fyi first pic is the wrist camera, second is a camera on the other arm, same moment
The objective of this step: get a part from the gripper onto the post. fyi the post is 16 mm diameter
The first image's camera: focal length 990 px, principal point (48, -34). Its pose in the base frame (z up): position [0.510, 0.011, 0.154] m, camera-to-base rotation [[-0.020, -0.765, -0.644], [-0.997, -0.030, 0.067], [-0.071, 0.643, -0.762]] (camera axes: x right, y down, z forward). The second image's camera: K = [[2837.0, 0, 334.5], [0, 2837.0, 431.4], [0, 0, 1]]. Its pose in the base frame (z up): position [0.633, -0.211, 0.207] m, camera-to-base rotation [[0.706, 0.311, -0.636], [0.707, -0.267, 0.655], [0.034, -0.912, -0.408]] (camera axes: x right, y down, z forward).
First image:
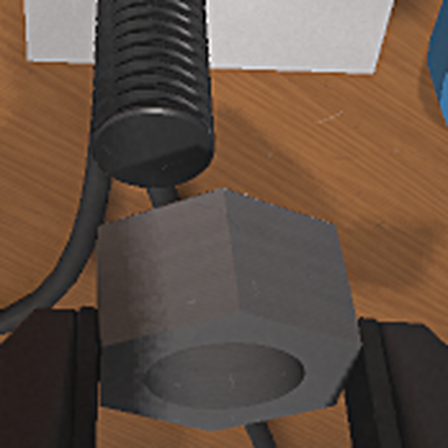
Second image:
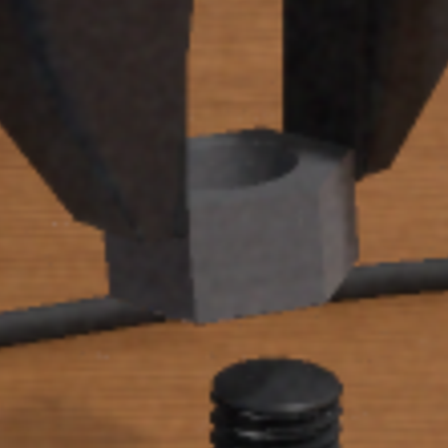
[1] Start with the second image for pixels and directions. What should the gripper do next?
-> Tilt the part's back end 6 degrees right, pivoting on its leading end. Move the part 5 mm right and 4 mm away from the camera. Then guide it straight on.
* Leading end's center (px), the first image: (209, 257)
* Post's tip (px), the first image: (152, 152)
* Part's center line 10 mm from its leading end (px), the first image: (220, 343)
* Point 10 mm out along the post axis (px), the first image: (153, 219)
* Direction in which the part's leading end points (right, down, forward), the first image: [0.01, -0.71, 0.71]
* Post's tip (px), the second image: (277, 381)
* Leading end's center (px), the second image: (236, 279)
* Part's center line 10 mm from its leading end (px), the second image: (228, 196)
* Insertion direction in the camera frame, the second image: [-0.03, 0.91, 0.41]
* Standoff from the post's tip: 14 mm
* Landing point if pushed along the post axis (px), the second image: (233, 393)
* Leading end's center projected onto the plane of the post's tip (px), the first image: (203, 158)
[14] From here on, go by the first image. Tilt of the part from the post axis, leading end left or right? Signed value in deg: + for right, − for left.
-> -3
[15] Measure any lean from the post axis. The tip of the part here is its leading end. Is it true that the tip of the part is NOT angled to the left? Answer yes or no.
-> no
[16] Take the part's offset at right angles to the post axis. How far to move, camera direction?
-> 1 mm toward the camera.
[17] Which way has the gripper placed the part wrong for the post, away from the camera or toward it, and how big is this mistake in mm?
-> Away from the camera, 1 mm.
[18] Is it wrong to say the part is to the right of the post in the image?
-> No
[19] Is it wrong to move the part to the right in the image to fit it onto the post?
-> Yes
